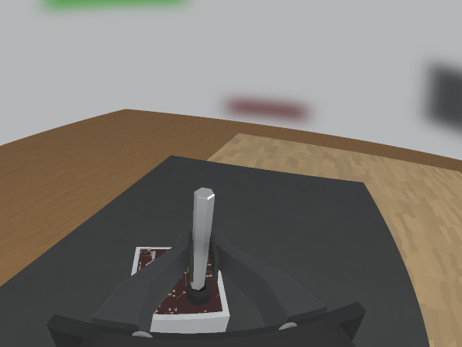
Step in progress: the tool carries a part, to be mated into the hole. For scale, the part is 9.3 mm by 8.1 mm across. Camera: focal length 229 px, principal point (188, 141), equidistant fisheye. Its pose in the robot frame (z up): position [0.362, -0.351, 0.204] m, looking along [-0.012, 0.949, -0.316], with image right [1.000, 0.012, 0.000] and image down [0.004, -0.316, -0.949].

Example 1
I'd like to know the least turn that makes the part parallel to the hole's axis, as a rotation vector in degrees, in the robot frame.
[-5, -1, 0]

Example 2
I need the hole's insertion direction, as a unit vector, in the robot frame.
[0.00, 0.00, -1.00]

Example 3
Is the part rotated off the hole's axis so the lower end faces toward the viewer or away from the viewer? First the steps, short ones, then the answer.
Lower end at (197, 284)
50 mm back along its center line: (201, 236)
If it were straight, that would be at (199, 230)
The difference has a component of 5.6 px toward the viewer
At about 1.24 px/mm, that's 5.6 / 1.24 = 4.5 mm
Its top leans asin(4.5 / 50) = 5° that way, so its lower end points away from the viewer
Answer: Away

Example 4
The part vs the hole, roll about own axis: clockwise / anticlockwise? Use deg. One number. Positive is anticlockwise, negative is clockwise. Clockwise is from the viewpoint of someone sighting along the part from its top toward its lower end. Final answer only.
11
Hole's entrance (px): (199, 286)
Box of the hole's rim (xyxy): [193, 281, 206, 291]
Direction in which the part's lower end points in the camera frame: [-0.02, 0.92, 0.40]
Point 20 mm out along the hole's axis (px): (200, 268)
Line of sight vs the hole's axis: 35°
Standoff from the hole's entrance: 0.5 mm
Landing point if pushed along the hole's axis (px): (197, 285)
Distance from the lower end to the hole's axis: 1.9 mm
